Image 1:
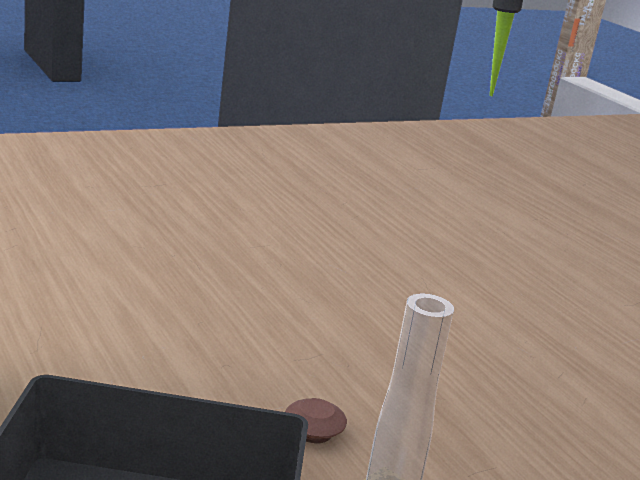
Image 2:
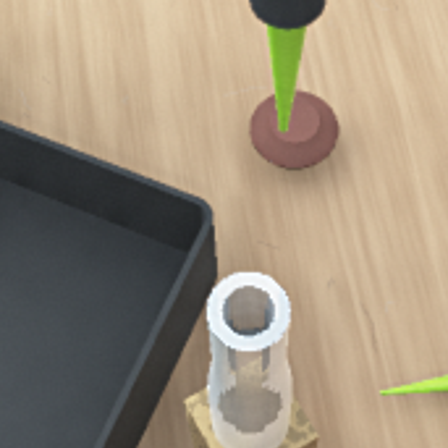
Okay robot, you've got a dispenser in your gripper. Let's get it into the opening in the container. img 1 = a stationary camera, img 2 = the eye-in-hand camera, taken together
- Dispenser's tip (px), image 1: (491, 95)
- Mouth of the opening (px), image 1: (430, 305)
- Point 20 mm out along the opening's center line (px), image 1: (440, 259)
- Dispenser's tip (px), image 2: (283, 128)
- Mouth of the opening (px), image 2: (248, 310)
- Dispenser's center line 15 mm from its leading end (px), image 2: (285, 71)
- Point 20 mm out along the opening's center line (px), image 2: (247, 277)
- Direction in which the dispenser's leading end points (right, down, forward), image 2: [0.00, 0.54, 0.84]
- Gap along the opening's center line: 85.3 mm
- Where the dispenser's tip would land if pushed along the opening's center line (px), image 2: (275, 316)
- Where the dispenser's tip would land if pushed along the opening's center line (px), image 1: (445, 306)
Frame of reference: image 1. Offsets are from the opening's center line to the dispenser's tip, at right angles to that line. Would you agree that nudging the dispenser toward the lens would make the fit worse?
No
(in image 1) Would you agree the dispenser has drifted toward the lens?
No
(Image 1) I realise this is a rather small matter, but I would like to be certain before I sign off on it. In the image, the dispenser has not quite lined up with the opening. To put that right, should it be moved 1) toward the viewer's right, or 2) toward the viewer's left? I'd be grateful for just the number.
2
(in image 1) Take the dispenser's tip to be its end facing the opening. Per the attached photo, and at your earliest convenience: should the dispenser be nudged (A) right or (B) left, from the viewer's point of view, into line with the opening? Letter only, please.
B
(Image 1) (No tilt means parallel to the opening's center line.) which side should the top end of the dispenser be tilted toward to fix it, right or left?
right
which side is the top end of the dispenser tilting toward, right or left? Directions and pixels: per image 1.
left
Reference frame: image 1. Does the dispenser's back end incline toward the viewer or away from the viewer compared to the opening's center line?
Away
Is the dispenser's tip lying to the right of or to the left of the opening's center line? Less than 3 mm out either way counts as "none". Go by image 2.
Right
